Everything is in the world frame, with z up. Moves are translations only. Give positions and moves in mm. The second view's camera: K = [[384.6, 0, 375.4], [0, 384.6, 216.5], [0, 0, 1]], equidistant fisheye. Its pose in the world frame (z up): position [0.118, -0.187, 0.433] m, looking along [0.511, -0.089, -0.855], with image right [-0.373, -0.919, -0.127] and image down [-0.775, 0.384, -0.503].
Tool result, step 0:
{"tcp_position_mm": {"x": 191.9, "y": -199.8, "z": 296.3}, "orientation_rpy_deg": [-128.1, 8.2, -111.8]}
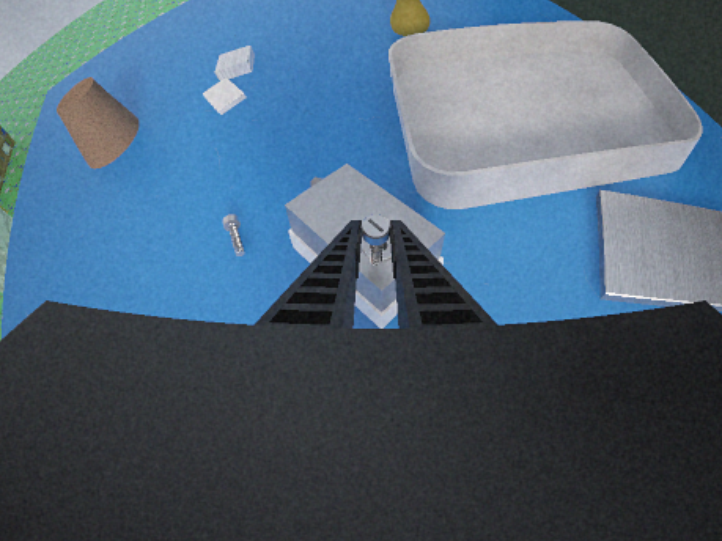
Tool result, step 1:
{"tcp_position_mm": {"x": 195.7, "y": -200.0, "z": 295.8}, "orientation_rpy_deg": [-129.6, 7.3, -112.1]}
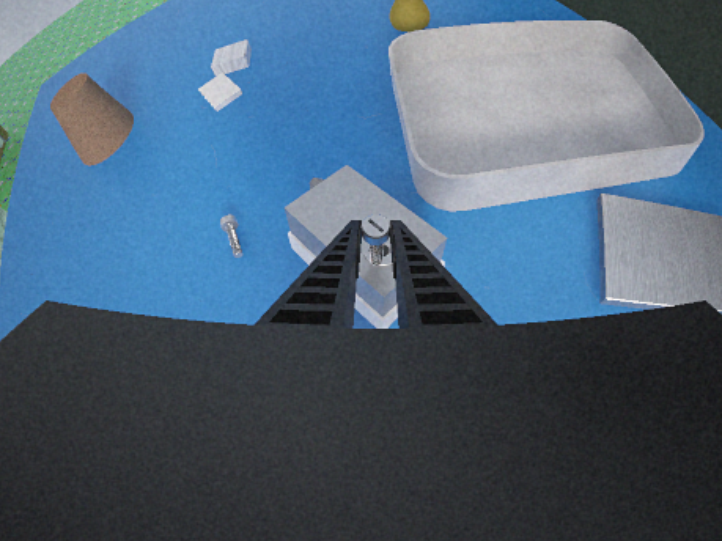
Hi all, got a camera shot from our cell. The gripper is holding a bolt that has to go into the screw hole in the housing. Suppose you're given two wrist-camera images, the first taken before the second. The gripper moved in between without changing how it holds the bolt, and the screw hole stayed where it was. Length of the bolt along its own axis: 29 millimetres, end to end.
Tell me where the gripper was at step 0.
{"x": 191.9, "y": -199.8, "z": 296.3}

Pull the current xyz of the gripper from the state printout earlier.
{"x": 195.7, "y": -200.0, "z": 295.8}

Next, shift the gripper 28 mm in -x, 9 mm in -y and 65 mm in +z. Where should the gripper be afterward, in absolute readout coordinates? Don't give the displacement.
{"x": 167.7, "y": -209.0, "z": 360.8}

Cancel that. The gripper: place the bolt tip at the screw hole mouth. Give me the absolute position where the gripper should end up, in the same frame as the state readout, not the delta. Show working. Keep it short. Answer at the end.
Now at {"x": 195.7, "y": -200.0, "z": 295.8}
Move by {"x": 5.3, "y": -4.8, "z": -3.7}
x: 195.7 + 5.3 = 201.0
y: -200.0 - 4.8 = -204.8
z: 295.8 - 3.7 = 292.1
Answer: {"x": 201.0, "y": -204.8, "z": 292.1}
